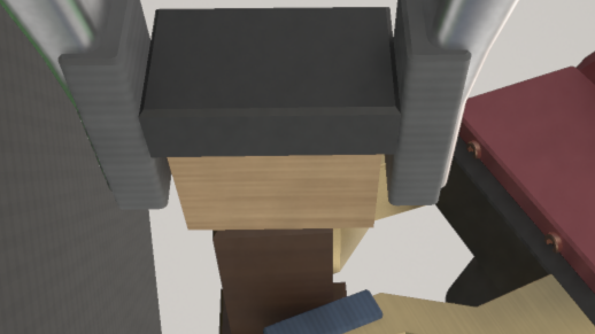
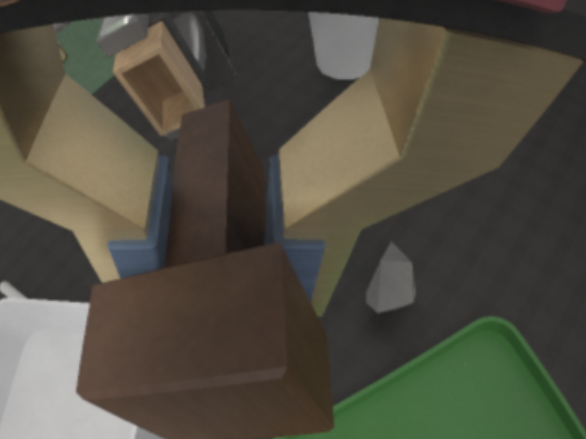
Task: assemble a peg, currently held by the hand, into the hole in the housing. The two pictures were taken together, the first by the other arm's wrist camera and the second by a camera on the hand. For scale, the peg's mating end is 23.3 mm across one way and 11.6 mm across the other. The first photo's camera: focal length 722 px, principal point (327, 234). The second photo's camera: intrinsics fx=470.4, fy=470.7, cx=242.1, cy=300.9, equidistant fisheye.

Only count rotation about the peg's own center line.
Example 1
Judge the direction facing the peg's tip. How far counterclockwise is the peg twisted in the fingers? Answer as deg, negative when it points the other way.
-20.8

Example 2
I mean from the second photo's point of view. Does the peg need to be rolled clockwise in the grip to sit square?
yes
